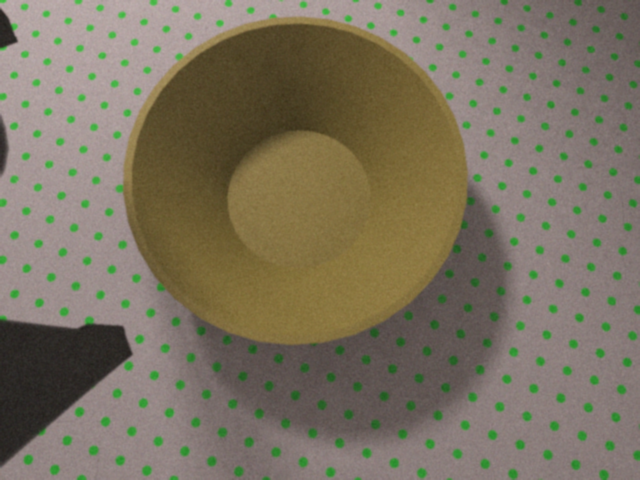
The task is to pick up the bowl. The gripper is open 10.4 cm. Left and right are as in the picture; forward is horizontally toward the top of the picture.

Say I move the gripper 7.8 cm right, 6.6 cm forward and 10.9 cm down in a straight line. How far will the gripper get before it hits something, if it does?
About 10.9 cm
